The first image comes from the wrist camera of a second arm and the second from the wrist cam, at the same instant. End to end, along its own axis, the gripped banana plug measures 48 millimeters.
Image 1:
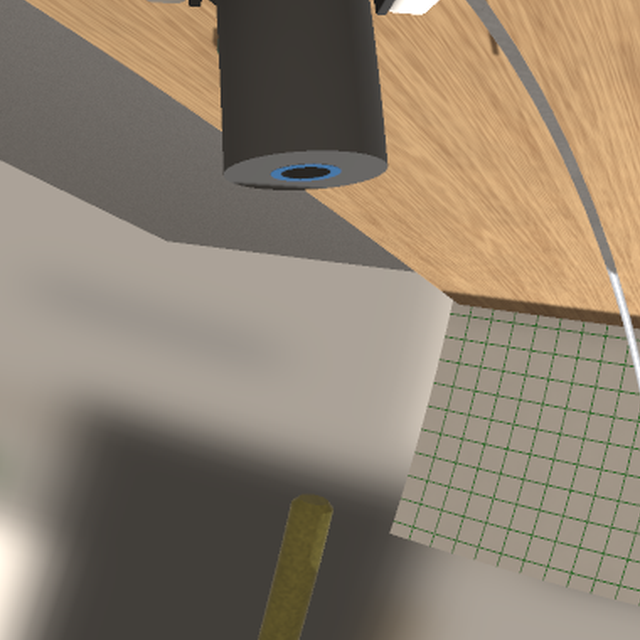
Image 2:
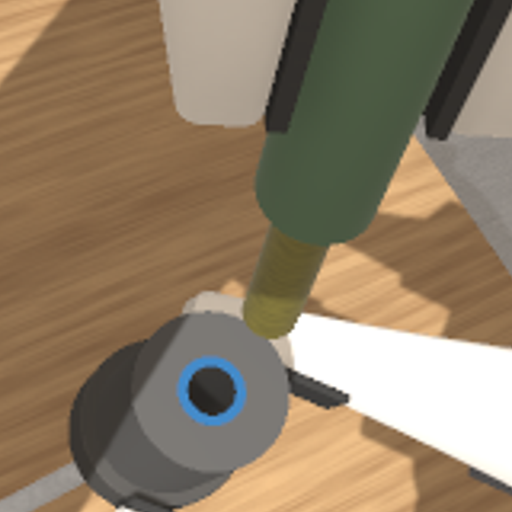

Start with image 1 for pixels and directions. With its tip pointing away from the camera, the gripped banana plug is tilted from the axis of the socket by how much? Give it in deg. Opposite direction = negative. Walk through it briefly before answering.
If it were straight, the gripped banana plug would be seen about 102° from end-on
It's seen about 109° from end-on
Its tail end leans 109 - 102 = 7° away from the camera, so its tip points toward the camera
=> -7
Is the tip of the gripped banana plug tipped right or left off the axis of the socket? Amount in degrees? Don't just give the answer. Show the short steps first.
Tip at (313, 499)
10 mm back along its center line: (290, 593)
If it were straight, that would be at (310, 600)
The difference has a component of 20.0 px left
At about 10.53 px/mm, that's 20.0 / 10.53 = 1.9 mm
Its tail end leans asin(1.9 / 10) = 11° that way, so its tip points right
=> Right, 11°
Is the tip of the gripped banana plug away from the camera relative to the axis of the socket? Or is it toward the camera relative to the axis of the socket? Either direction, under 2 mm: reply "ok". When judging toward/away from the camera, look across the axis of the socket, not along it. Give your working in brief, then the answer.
Image 1: tip at (313, 499), socket at (305, 172)
Image 2: tip at (268, 316), socket at (211, 390)
Let g be the gap along the axis, d the offset away from image 1's camera, and s the offset to the right in image 1
s ≈ 0.2 mm
In image 1 it looks 29.7 mm out along the axis: 0.97 g + 0.23 d = 29.7
In image 2 it looks 6.2 mm out along the axis: 0.31 g - 0.75 d - 0.59 s = 6.2
Solving: g = 29.7 mm, d = 3.9 mm
=> Away
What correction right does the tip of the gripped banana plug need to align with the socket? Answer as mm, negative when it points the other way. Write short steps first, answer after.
Tip at (313, 499), socket at (305, 172)
Gap along the axis ≈ 29.7 mm
Pushed straight in, it lands at (308, 181)
Its miss has a component of 1.7 px right
Scale that way ≈ 10.77 px/mm
Offset = 1.7 / 10.77 = 0.2 mm
=> -0.2
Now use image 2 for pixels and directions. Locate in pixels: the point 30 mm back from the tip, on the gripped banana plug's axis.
(359, 76)
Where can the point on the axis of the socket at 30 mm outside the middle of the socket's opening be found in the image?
(319, 319)
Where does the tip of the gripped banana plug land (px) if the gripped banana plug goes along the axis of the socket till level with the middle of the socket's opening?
(172, 388)
